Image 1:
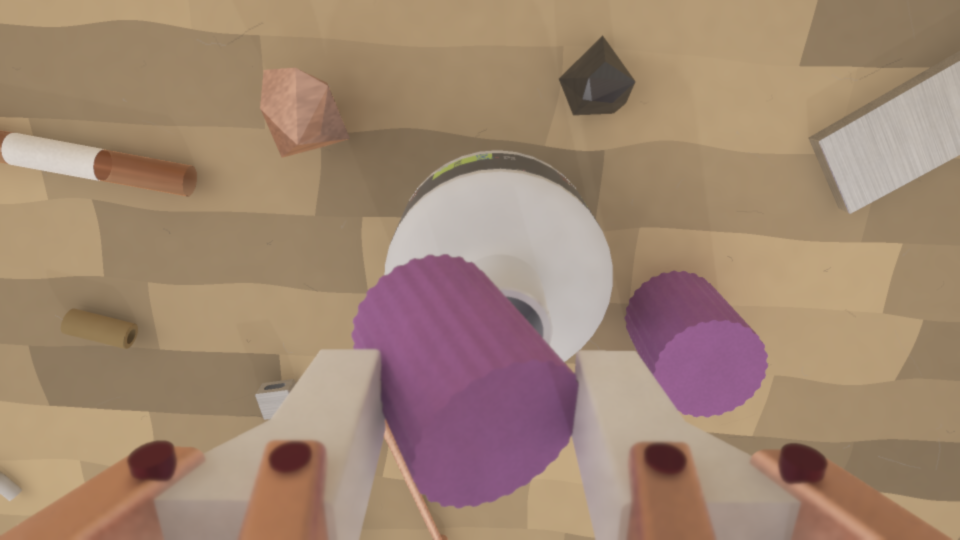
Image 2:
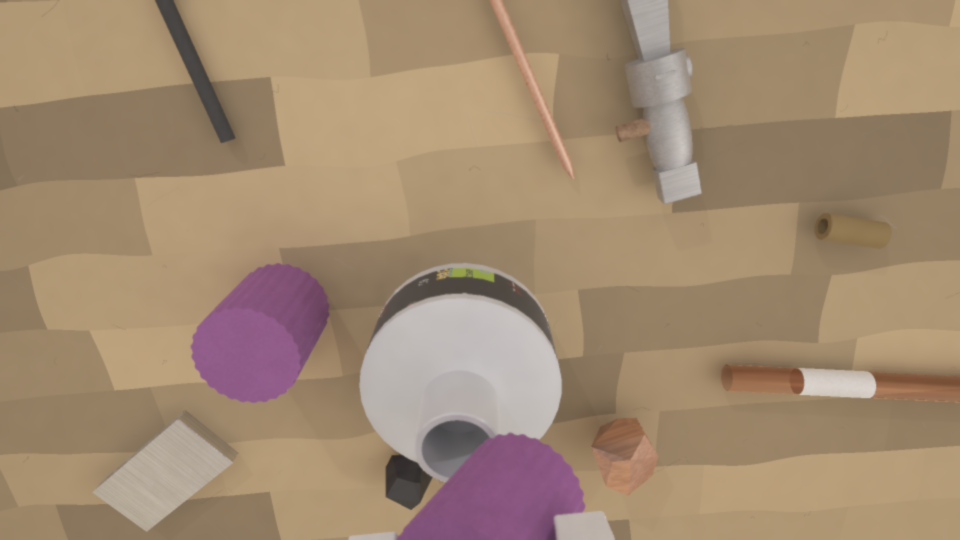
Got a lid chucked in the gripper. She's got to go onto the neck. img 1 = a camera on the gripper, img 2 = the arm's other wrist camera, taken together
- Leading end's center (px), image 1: (425, 320)
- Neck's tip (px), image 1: (502, 333)
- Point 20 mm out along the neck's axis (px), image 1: (506, 389)
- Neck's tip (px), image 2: (457, 450)
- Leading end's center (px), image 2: (524, 490)
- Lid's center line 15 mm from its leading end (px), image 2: (496, 530)
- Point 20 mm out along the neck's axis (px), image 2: (453, 513)
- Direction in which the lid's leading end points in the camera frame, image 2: [0.45, -0.23, 0.86]
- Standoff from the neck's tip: 7.7 mm
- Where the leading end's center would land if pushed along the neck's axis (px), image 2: (522, 467)
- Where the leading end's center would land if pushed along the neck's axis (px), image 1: (429, 302)
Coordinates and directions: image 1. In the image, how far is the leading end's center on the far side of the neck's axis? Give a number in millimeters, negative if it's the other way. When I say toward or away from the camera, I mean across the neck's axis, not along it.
-6.3
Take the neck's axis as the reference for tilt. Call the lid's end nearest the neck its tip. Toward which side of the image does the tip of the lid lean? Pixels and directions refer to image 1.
Left
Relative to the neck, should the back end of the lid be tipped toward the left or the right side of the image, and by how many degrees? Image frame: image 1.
Toward the left side, 26 degrees
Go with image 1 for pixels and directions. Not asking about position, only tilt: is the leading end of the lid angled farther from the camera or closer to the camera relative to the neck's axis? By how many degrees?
Closer, 9 deg
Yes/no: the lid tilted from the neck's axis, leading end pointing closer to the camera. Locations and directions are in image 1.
Yes
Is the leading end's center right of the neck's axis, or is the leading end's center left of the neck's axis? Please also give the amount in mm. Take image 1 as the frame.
Left, 15.2 mm
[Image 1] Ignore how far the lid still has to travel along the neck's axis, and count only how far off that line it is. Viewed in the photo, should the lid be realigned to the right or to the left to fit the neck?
Right
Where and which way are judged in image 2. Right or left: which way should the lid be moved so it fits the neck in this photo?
left
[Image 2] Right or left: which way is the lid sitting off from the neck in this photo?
right
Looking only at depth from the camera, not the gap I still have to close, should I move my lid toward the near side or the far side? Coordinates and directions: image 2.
Toward the near side.
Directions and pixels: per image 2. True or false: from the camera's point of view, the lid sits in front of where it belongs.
False
